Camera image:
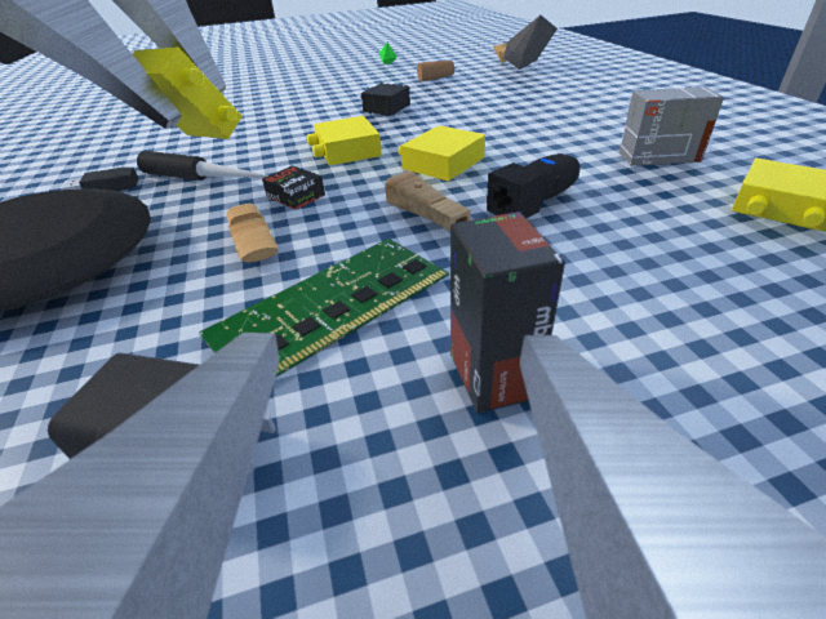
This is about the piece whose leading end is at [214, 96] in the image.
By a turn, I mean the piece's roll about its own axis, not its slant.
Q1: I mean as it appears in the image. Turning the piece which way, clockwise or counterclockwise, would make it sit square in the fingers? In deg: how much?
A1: clockwise, 21.3°
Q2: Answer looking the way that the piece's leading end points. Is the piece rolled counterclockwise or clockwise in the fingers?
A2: clockwise
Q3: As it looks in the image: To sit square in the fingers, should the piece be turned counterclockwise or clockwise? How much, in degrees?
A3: clockwise, 21.3°
